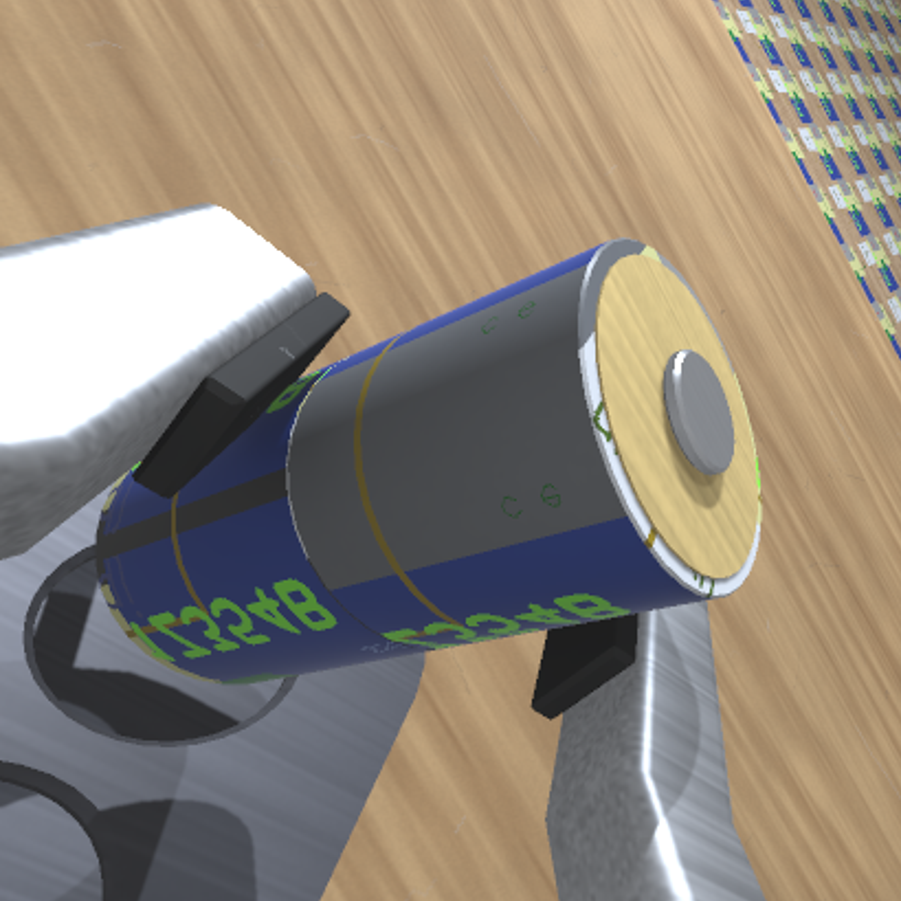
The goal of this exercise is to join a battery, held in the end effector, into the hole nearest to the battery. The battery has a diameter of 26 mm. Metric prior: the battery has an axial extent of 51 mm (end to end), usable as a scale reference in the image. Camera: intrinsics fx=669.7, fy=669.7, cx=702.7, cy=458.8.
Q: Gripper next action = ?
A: Swing the battery's rear end 18° left and 12° farther from the camera, pivoting on its tip. Shift the battery 6 mm farther from the camera. Then guide it straight in.
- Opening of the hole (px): x=184, y=629
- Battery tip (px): x=253, y=549
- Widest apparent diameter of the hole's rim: 262 px
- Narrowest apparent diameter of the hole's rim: 199 px
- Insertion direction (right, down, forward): [-0.73, 0.58, 0.36]
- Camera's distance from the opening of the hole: 10.5 cm
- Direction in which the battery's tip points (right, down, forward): [-0.89, 0.24, 0.39]
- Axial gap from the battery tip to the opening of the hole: 25 mm
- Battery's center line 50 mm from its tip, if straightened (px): x=584, y=187
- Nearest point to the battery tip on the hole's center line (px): x=288, y=517
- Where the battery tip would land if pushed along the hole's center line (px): x=146, y=665
